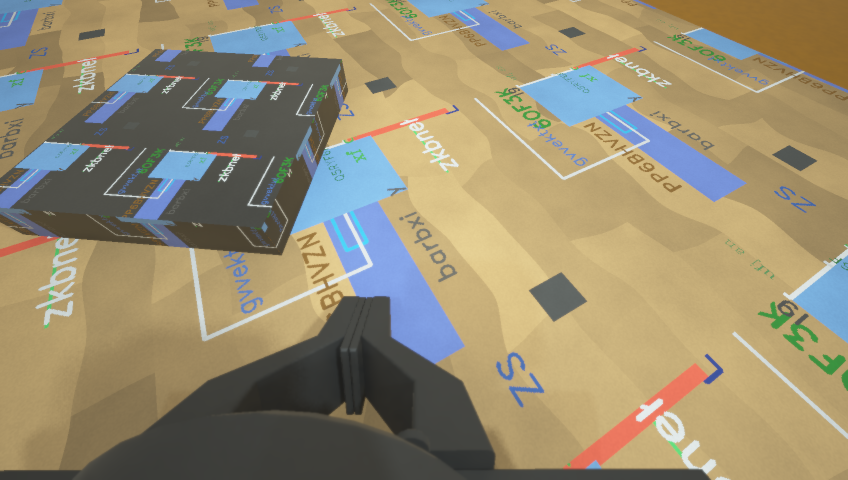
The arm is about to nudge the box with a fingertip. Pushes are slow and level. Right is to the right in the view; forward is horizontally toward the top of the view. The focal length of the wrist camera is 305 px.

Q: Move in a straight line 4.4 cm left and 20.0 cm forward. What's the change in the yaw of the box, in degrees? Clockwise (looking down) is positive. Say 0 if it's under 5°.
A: -14
